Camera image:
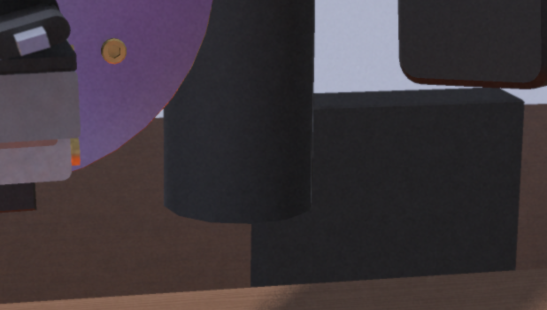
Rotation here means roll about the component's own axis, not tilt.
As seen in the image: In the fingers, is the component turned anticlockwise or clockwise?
Anticlockwise
